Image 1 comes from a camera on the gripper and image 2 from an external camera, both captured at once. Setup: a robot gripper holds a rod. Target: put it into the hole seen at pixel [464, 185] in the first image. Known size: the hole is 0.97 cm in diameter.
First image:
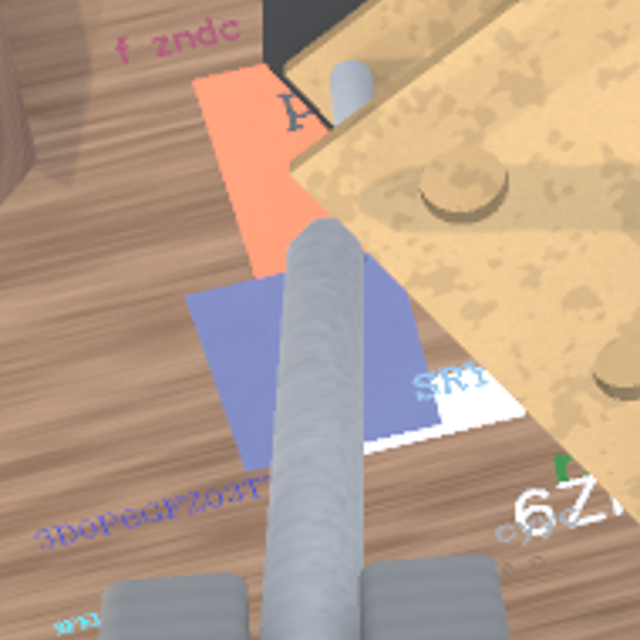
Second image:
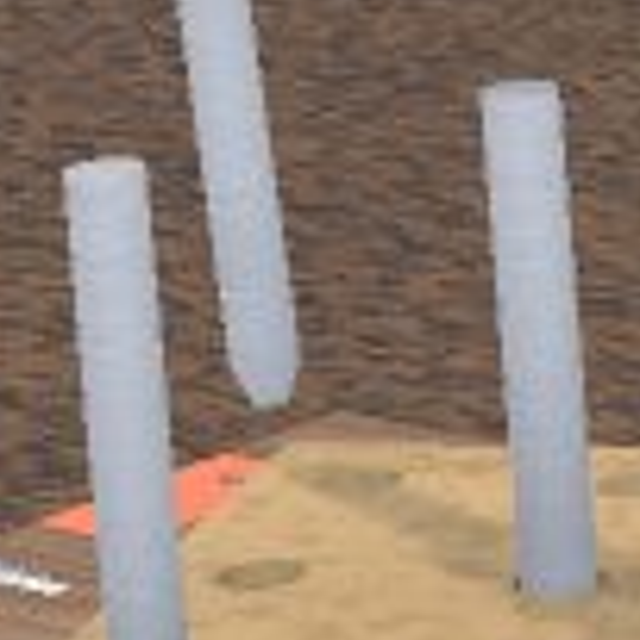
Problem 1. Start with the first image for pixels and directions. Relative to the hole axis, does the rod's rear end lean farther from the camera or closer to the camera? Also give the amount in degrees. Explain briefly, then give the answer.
If it were straight, the rod would be seen about 31° from end-on
It's seen about 32° from end-on
Its rear end leans 32 - 31 = 1° farther from the camera, so its tip points closer to the camera
Final answer: Farther, 1°
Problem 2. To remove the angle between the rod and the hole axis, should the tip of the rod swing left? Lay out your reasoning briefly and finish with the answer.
Tip at (326, 233)
50 mm back along its center line: (314, 562)
If it were straight, that would be at (351, 548)
The difference has a component of 39.3 px left
At about 12.54 px/mm, that's 39.3 / 12.54 = 3.1 mm
Its rear end leans asin(3.1 / 50) = 4° that way, so its tip points right
Final answer: Yes
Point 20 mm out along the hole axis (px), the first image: (486, 283)
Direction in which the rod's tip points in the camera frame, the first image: [-0.11, -0.50, 0.86]
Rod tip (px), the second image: (271, 401)
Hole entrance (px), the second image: (358, 481)
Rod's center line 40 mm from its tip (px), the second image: (221, 56)
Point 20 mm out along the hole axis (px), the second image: (343, 306)
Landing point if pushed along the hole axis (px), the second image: (276, 457)
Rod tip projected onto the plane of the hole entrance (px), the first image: (323, 202)
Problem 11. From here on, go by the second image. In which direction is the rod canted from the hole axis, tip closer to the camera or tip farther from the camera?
Closer
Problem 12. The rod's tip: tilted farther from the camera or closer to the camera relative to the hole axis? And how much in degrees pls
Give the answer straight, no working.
Closer, 2°
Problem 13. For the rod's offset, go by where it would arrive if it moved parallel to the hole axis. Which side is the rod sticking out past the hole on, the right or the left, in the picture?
left
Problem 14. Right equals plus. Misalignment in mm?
-9.0 mm
